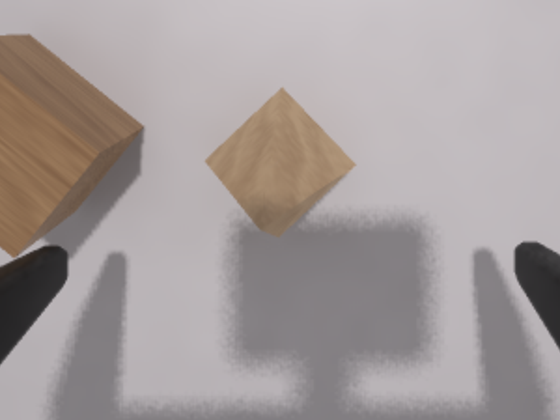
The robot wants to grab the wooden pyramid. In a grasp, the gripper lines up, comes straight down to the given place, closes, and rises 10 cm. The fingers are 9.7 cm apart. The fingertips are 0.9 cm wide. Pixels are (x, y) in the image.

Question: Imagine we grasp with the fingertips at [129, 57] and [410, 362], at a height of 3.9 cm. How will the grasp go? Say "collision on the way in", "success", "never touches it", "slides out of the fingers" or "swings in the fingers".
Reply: success
